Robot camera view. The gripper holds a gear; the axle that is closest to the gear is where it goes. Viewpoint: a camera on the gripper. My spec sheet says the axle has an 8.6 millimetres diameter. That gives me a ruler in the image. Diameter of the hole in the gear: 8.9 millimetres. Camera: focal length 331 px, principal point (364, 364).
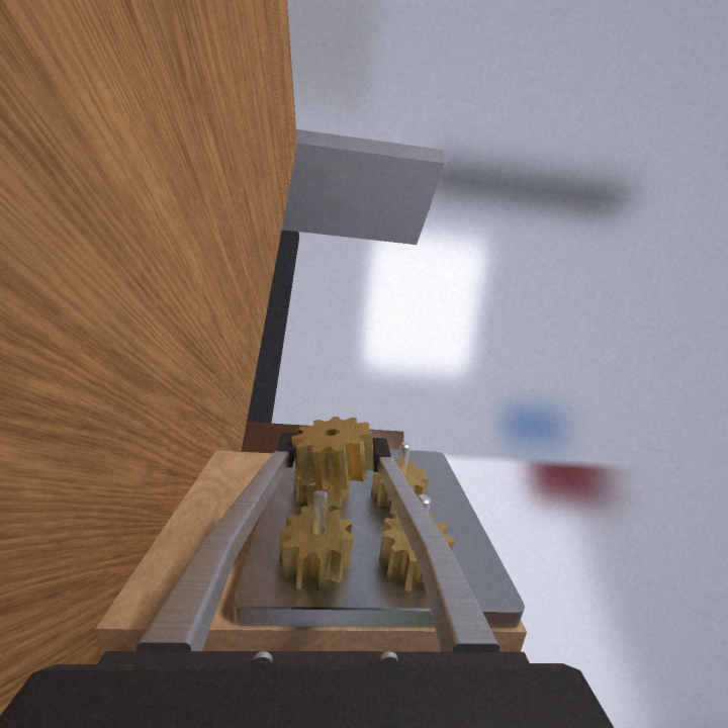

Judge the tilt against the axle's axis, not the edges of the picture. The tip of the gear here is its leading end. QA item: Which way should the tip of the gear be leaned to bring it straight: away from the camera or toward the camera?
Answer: The tip should be leaned 3° away from the camera.
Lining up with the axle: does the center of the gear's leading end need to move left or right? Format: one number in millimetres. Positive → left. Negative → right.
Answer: 8.4
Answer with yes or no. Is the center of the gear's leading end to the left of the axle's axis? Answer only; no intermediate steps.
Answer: No
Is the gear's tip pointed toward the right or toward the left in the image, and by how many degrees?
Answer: Toward the right, 10°
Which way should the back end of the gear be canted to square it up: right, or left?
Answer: It should be canted right.
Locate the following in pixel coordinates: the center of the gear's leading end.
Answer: (335, 467)
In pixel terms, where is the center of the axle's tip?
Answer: (320, 492)
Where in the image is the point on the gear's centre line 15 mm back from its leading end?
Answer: (333, 445)
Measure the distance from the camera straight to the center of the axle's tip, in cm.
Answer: 22.6 cm
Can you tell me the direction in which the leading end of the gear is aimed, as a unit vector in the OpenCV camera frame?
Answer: [0.08, 0.97, 0.24]
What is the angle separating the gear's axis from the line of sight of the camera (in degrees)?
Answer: 59
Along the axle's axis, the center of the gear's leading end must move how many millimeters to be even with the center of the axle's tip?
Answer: 19.2 mm
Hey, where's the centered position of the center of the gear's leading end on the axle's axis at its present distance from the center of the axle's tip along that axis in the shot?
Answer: (322, 466)
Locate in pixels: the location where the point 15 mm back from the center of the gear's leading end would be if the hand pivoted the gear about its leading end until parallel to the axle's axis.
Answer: (337, 445)
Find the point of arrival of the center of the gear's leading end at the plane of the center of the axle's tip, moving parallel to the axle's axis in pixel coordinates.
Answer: (333, 493)
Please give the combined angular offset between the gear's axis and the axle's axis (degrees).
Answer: 10
